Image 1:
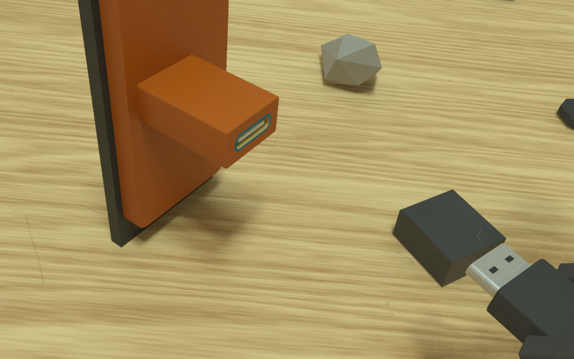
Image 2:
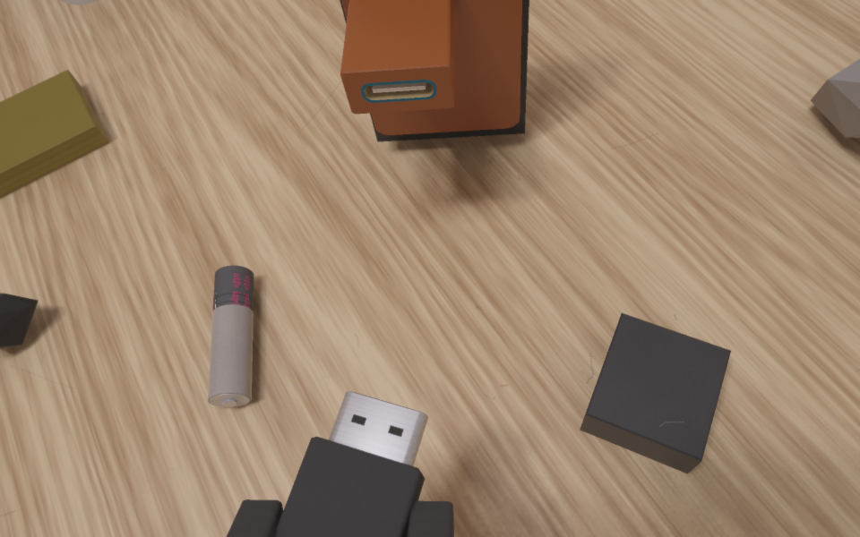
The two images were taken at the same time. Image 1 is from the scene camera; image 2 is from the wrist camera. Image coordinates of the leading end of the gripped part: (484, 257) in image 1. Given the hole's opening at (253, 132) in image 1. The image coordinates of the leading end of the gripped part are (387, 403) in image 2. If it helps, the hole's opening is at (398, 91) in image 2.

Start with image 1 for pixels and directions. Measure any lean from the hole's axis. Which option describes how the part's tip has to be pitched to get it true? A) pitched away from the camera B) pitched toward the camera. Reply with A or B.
B
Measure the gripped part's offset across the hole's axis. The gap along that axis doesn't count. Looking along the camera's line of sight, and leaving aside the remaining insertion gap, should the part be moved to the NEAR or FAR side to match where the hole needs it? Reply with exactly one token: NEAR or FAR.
NEAR
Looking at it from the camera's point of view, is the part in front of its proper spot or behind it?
behind
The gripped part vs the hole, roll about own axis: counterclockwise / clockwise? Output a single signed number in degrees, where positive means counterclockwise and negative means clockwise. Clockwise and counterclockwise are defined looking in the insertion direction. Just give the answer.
-2
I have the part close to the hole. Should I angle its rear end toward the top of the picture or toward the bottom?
Top
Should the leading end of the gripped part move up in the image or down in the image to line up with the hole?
up
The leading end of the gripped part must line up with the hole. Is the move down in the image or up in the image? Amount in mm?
up, 1.5 mm
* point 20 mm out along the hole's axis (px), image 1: (298, 155)
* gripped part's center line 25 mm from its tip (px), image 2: (346, 522)
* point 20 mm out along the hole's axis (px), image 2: (395, 146)
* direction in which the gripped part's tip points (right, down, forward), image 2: [0.30, -0.87, 0.40]
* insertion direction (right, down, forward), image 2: [0.02, -0.87, 0.49]
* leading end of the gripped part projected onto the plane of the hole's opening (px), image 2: (403, 98)
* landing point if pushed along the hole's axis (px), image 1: (254, 137)
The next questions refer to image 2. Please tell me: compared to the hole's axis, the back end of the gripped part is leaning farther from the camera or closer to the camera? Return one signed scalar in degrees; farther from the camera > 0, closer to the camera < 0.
6
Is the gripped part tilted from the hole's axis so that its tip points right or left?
right
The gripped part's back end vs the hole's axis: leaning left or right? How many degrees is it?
left, 16°
